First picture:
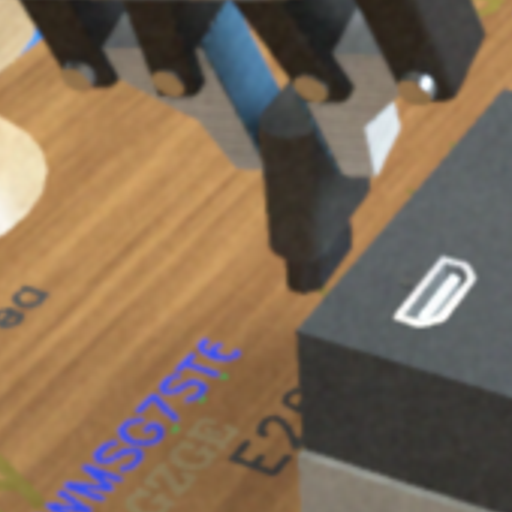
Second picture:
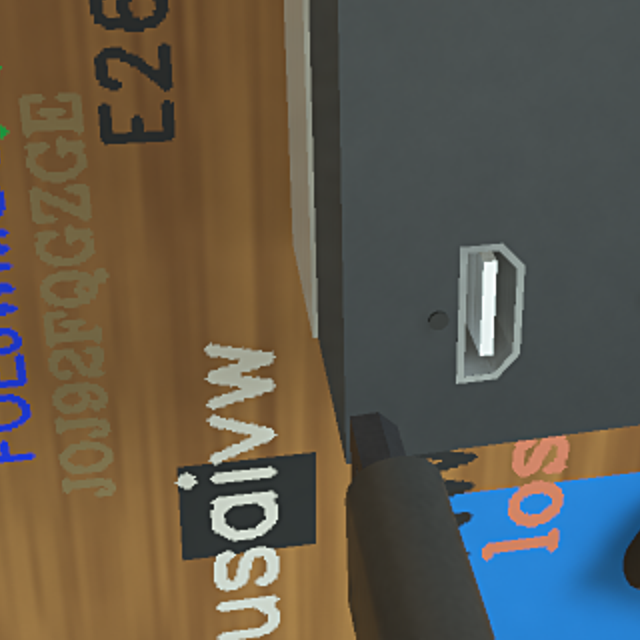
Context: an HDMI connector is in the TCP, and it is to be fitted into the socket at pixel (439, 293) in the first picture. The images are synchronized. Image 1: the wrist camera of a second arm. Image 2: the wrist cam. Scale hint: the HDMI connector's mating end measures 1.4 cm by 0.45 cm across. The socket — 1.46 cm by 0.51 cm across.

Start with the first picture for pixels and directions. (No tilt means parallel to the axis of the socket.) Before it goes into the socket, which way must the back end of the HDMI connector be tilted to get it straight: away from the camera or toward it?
The back end must be tilted 4° away from the camera.
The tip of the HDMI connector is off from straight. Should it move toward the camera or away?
toward
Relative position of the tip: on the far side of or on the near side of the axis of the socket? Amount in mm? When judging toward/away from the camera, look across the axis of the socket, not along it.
Near side, 3.0 mm
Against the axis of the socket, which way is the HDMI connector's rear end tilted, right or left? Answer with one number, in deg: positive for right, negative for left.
-1
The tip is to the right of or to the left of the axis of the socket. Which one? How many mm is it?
Left, 16.6 mm
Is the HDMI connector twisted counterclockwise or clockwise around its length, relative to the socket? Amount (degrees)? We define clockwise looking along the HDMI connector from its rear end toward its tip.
Counterclockwise, 1°
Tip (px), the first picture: (323, 265)
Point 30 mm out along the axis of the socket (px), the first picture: (436, 122)
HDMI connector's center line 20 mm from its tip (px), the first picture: (316, 157)
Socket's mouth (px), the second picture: (490, 313)
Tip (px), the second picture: (373, 466)
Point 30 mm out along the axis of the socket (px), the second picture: (589, 527)
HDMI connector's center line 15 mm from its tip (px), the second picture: (407, 593)
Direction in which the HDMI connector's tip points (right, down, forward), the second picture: [-0.24, -0.48, 0.85]
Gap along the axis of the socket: 7.9 mm
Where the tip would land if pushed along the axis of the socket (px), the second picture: (360, 414)
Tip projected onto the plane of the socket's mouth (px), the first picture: (325, 309)
